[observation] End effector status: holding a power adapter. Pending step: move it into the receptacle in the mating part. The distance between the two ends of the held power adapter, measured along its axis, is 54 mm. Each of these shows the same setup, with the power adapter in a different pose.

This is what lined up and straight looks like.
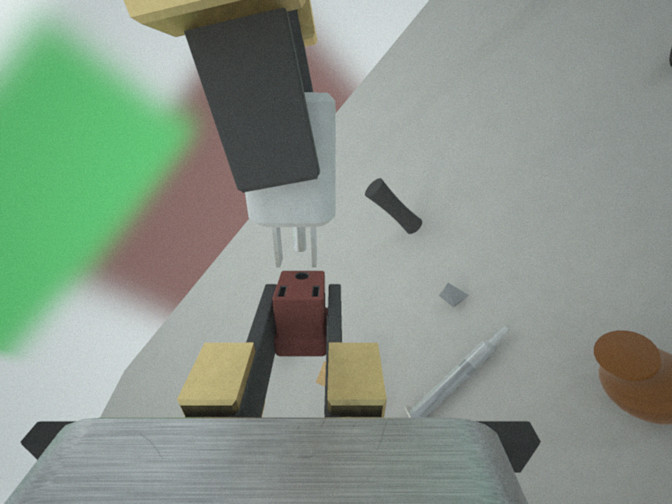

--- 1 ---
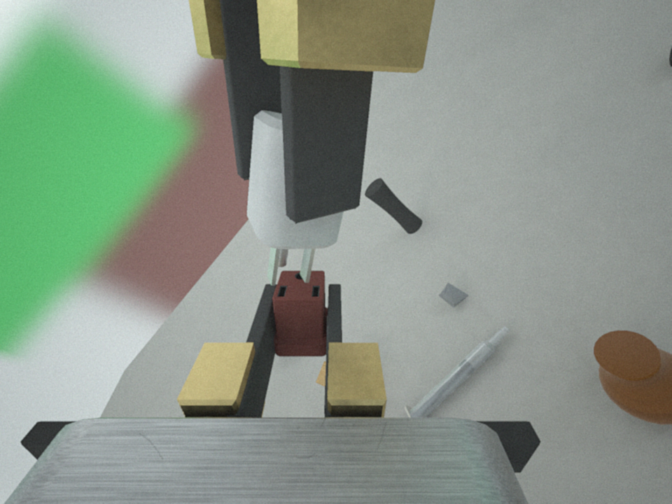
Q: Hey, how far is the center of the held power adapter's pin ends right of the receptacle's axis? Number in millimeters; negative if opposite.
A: -5.9

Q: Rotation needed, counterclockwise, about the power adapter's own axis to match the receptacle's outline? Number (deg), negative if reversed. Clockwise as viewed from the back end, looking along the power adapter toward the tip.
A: -25

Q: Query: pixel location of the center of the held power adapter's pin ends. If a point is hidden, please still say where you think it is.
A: (284, 272)

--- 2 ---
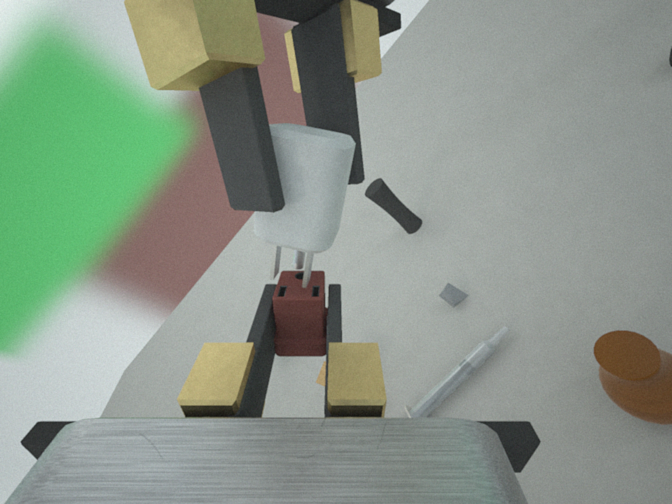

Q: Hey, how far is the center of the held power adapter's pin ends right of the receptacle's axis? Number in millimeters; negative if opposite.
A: -2.4

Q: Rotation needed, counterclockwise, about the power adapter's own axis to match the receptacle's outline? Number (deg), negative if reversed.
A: +9

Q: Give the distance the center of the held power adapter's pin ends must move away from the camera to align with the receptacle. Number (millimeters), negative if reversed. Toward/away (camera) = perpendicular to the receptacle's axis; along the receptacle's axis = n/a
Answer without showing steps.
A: -4.1

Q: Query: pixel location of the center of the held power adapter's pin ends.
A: (293, 273)

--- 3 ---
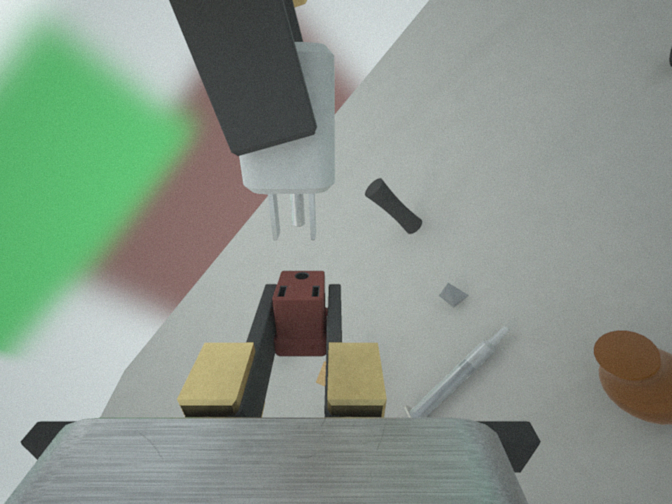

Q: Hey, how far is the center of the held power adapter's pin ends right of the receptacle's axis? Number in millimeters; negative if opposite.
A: 0.0

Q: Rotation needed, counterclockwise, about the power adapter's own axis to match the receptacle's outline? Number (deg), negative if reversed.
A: 0

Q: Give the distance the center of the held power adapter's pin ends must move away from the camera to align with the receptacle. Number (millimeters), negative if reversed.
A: -0.1

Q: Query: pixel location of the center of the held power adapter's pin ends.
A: (297, 231)

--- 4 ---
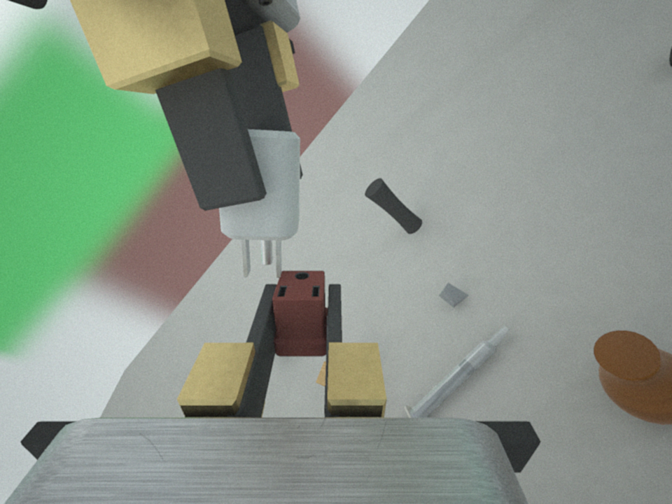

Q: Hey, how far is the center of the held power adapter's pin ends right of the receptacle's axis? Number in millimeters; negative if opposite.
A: -13.6

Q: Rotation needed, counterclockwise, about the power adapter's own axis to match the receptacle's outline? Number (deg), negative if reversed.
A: -4

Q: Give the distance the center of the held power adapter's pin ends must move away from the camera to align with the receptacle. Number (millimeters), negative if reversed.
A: -12.6

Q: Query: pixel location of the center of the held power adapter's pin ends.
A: (265, 269)

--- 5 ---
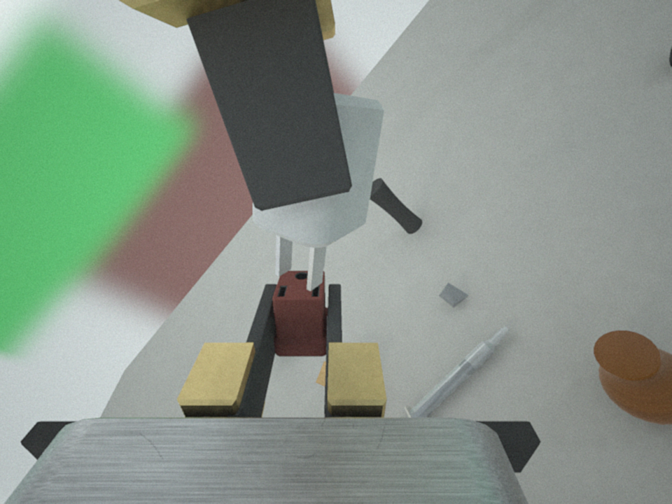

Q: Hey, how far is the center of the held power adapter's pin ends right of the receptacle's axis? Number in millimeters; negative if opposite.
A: +2.9

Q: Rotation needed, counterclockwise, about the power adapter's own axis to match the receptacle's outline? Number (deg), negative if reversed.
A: +31

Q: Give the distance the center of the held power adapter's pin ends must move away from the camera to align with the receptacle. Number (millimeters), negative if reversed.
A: +12.8

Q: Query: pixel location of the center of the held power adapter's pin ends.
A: (307, 273)

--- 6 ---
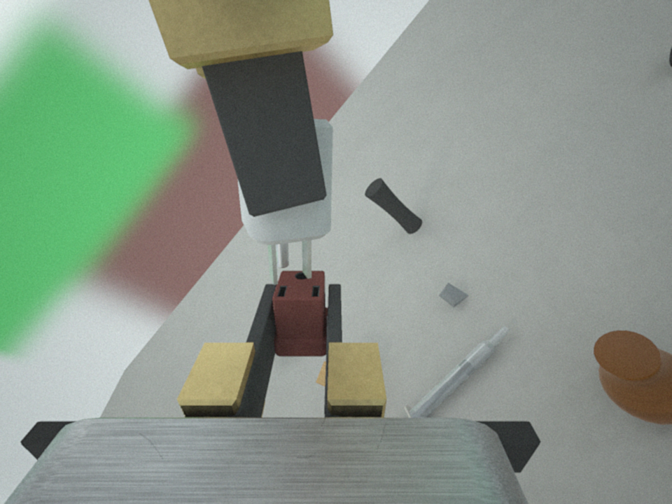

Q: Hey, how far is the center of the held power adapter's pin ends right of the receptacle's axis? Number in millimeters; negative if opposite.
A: -4.9

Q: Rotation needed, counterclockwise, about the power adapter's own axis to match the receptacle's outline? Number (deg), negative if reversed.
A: -24

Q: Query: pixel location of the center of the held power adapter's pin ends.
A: (287, 272)

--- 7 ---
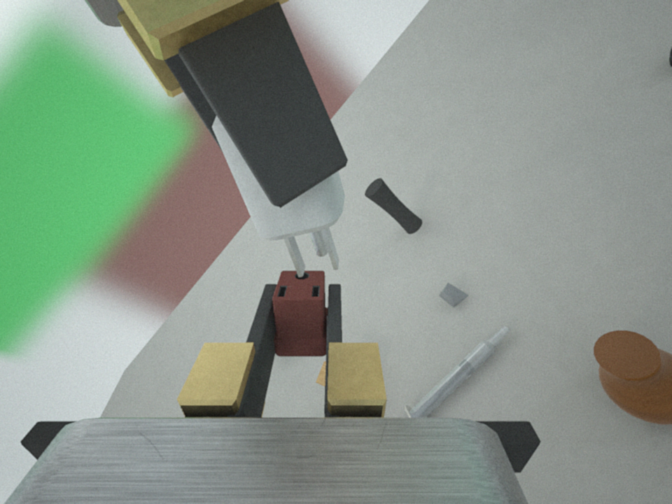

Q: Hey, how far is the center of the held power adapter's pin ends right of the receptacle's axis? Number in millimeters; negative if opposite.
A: +8.2

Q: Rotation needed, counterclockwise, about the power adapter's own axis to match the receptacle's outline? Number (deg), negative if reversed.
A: +4

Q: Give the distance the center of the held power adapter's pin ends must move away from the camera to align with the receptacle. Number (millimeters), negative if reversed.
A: +4.2

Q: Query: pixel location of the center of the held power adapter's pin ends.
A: (321, 261)
